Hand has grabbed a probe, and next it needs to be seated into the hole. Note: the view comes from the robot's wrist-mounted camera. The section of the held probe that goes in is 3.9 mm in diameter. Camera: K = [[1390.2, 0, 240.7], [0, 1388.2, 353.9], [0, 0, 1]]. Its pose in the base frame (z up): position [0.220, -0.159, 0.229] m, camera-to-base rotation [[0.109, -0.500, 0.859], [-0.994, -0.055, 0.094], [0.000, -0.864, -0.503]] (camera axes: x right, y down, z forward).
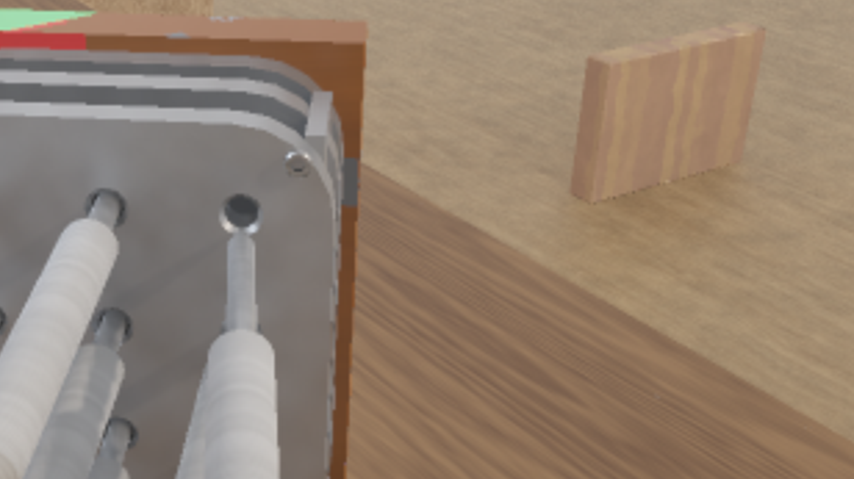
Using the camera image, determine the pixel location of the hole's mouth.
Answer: [240, 214]

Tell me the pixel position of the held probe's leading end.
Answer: [241, 229]

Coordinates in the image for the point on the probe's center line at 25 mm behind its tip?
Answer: [241, 309]

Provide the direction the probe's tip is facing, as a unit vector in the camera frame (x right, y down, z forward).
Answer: [0.00, -0.50, 0.86]

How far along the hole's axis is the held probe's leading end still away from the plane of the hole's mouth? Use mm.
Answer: 0.2 mm

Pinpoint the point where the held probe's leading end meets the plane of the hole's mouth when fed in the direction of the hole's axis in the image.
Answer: [241, 229]

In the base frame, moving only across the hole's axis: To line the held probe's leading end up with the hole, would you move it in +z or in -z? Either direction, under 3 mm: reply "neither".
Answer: neither

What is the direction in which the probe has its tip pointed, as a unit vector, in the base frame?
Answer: [0.99, 0.11, 0.00]

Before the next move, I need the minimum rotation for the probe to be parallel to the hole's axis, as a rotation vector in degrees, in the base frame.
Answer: [0, 0, -6]

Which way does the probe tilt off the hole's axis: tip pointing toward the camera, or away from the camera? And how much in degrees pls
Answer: 1.4 deg away

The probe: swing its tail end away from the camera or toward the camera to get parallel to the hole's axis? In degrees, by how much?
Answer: 1.4 deg away

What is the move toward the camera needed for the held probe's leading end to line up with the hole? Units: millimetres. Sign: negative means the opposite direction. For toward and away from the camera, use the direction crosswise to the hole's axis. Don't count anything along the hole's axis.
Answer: 2.3

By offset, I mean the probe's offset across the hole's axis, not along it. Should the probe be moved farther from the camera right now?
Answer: No

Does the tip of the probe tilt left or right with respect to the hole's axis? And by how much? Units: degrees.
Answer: 6.1 deg left

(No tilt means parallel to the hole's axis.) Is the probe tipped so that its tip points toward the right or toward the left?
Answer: Its tip points toward the left.
